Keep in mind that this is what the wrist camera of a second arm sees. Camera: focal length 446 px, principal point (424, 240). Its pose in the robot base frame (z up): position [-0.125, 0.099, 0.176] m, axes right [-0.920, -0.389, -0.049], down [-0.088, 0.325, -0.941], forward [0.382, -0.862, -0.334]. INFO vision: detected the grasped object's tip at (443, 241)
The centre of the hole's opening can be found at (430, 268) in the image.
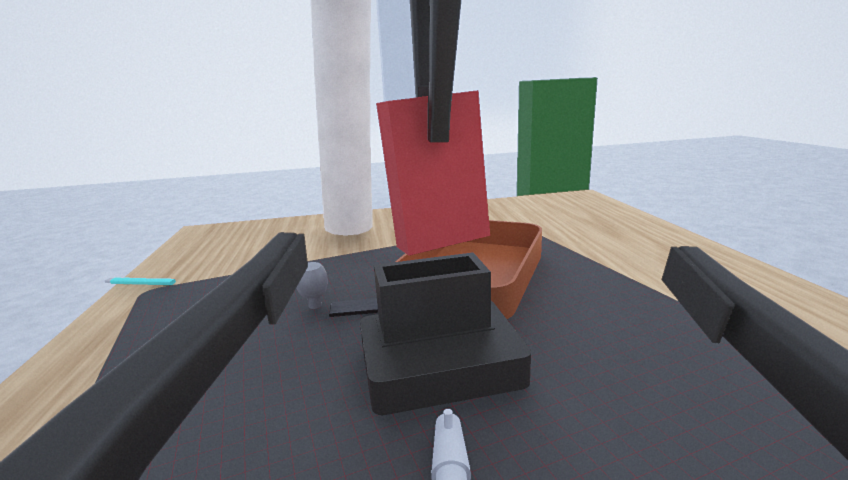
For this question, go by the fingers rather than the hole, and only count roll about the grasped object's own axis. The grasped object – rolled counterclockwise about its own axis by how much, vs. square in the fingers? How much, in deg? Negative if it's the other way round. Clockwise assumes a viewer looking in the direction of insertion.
+11
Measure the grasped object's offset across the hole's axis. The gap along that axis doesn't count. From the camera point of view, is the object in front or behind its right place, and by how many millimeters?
Behind, 2.9 mm
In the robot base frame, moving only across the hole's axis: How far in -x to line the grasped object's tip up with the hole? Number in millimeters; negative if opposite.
-7.4
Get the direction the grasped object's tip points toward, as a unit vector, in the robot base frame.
[-0.08, 0.02, -1.00]
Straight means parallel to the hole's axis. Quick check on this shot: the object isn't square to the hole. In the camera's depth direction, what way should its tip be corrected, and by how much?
Away from the camera, 3°
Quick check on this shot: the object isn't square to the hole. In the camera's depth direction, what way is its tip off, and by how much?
Toward the camera, 3°
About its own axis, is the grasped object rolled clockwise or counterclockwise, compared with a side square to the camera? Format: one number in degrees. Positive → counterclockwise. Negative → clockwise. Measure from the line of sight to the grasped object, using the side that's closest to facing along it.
+23
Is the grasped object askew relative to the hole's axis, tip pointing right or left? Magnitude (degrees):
4° right
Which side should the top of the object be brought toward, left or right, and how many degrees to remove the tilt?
Right, 4°
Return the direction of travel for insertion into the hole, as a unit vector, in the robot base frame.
[0.00, 0.00, -1.00]
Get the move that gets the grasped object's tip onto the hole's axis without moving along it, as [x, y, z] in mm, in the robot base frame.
[7.4, 6.2, 0.0]
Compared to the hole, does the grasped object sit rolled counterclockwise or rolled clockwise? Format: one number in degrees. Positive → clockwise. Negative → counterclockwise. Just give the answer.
-11
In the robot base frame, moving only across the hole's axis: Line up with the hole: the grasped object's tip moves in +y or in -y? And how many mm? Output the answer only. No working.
6.2 mm +y
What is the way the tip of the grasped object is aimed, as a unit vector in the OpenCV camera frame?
[0.12, 0.95, 0.29]
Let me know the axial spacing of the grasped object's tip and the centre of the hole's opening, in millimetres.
16.9
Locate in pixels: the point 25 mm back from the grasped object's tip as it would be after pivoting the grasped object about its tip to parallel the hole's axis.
(442, 203)
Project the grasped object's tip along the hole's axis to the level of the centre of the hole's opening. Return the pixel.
(444, 265)
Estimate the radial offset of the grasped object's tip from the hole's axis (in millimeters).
9.7
